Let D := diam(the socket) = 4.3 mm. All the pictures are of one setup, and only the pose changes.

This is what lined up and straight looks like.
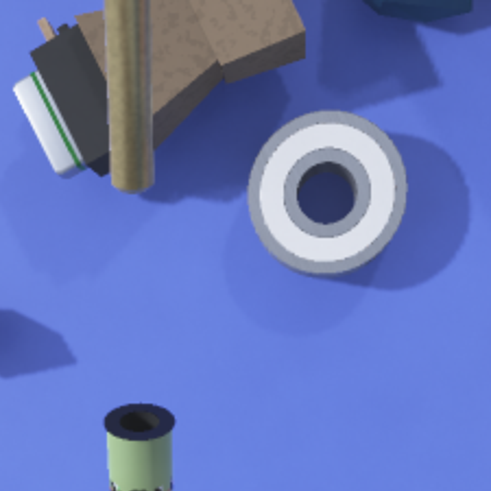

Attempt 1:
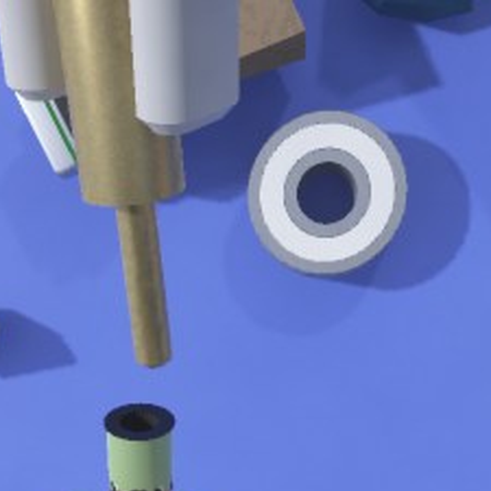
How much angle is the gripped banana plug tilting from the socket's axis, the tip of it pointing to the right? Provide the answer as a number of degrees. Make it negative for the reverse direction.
6
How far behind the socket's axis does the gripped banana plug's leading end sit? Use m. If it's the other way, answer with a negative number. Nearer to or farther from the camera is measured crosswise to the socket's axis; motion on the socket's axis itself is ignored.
0.0019
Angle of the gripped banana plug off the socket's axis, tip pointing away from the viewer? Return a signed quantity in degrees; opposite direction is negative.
-5
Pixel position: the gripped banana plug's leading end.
[154, 363]
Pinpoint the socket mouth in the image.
[139, 421]
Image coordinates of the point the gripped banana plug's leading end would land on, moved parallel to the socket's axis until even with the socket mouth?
[155, 412]
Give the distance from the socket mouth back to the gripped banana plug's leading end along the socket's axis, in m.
0.0061 m

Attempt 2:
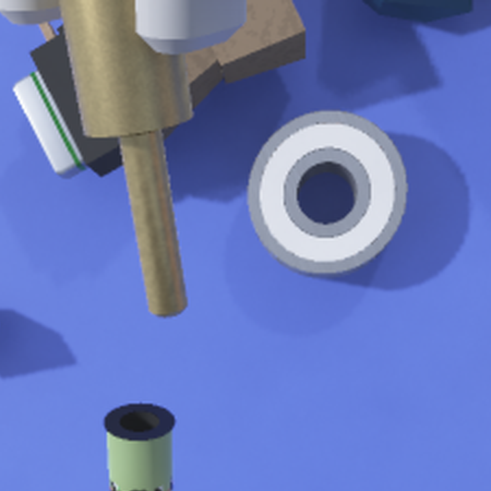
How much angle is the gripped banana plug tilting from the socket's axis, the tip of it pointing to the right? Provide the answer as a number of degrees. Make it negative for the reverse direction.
8
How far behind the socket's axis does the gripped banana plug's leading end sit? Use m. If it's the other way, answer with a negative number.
-0.0012
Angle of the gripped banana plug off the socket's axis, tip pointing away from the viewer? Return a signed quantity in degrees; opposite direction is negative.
-7
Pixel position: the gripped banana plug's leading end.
[169, 313]
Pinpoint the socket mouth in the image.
[139, 421]
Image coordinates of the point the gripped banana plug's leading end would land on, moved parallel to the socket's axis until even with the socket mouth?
[170, 426]
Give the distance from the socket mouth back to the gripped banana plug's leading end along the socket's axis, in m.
0.0133 m

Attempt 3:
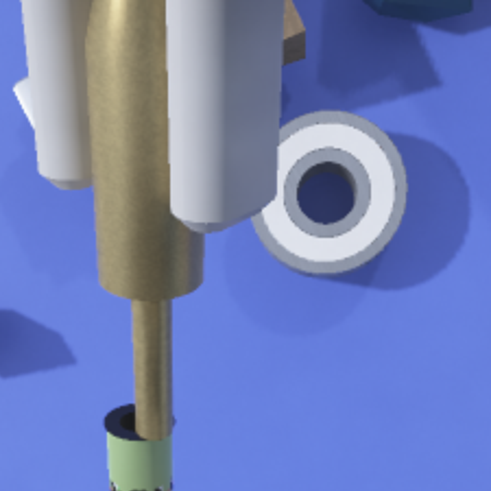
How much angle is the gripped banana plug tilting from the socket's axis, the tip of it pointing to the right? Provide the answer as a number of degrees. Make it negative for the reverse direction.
0
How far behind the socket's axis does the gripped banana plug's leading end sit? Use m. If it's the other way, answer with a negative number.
-0.0029
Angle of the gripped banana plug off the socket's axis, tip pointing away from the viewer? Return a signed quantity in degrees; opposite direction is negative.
2
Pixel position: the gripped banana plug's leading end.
[154, 433]
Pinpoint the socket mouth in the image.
[139, 421]
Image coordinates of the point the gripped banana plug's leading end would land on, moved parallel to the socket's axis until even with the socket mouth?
[154, 435]
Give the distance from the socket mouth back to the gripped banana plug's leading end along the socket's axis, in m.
0.0002 m

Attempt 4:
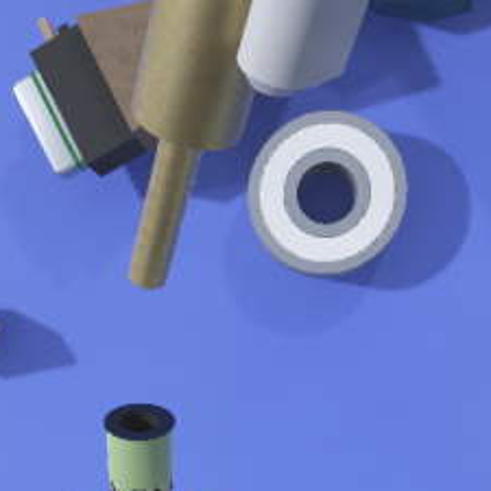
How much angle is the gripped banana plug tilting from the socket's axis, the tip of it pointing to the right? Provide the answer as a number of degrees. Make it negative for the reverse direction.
-13
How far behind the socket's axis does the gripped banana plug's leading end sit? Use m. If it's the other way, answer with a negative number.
0.0027
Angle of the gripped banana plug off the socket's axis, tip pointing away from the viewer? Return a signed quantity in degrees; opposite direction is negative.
13
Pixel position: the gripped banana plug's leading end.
[146, 281]
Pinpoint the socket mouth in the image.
[139, 421]
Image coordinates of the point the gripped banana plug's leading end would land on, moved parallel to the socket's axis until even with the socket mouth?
[149, 409]
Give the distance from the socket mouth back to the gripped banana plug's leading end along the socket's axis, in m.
0.0150 m

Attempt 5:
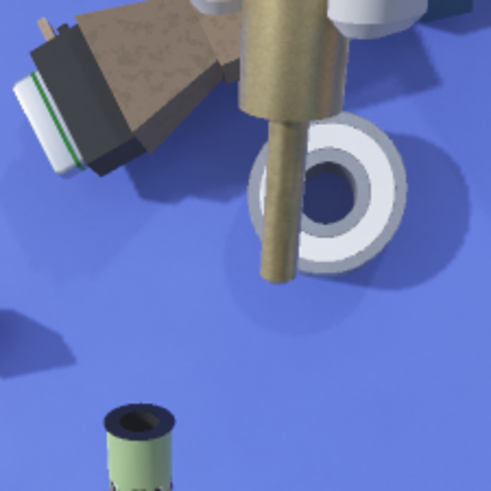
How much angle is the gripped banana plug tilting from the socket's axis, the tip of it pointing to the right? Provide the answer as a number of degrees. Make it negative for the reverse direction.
-1
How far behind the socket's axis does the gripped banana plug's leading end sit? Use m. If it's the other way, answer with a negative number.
0.0088
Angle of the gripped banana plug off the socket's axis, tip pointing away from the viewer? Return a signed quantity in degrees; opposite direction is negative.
1
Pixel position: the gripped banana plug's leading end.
[278, 279]
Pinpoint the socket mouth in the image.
[139, 421]
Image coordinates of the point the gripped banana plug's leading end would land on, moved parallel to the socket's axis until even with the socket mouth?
[271, 384]
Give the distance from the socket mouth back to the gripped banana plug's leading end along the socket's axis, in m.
0.0129 m

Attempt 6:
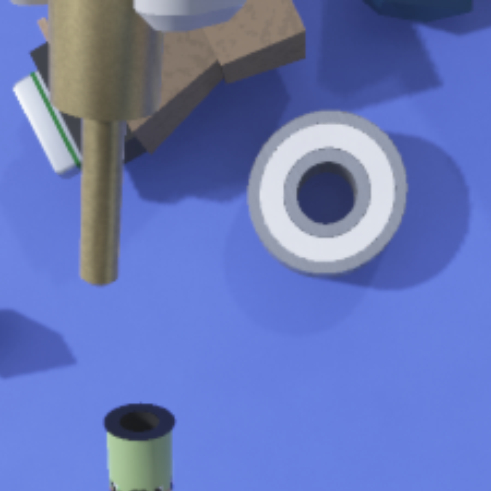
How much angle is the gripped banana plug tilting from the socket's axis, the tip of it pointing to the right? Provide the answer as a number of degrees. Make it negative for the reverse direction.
-4
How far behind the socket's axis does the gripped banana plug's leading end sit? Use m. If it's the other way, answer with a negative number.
0.0039
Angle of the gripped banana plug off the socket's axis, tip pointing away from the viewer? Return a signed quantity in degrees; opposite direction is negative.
4
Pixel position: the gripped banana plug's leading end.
[98, 280]
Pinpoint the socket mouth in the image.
[139, 421]
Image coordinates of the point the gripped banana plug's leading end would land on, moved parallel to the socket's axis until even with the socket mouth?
[105, 404]
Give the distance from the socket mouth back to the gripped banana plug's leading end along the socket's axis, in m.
0.0148 m

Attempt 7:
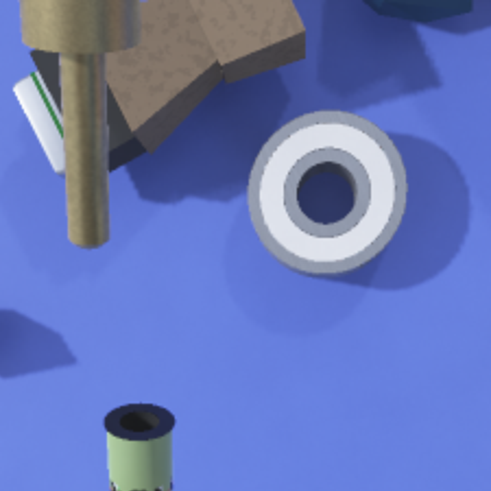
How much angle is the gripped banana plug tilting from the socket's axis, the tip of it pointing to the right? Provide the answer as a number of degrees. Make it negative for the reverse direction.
-1
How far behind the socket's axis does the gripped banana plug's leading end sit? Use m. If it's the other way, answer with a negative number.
-0.0008
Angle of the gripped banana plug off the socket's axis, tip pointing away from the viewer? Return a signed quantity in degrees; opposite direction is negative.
0
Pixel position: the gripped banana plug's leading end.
[89, 243]
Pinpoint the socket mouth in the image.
[139, 421]
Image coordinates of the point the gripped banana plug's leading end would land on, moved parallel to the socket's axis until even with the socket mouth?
[99, 427]
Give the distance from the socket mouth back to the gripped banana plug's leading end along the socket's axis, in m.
0.0205 m
